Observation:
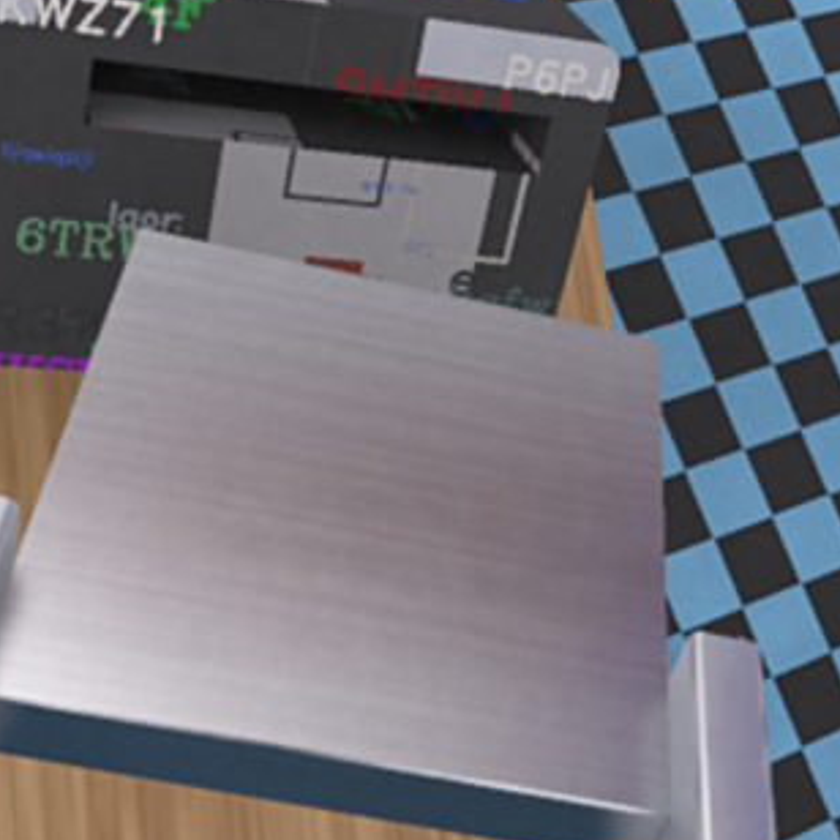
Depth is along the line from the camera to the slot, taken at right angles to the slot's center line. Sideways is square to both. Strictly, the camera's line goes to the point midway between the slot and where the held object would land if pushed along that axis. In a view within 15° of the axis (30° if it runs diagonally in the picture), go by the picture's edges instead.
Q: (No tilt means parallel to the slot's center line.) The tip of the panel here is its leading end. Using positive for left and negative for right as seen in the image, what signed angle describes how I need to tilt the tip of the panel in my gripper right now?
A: 21°
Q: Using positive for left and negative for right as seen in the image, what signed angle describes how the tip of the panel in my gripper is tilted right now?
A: -21°
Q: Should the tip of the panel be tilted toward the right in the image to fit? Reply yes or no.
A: no
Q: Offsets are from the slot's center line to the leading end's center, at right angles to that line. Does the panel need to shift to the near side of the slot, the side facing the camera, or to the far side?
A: near
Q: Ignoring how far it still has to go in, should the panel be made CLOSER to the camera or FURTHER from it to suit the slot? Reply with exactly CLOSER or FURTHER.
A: CLOSER
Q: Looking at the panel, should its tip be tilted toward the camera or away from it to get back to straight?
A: away
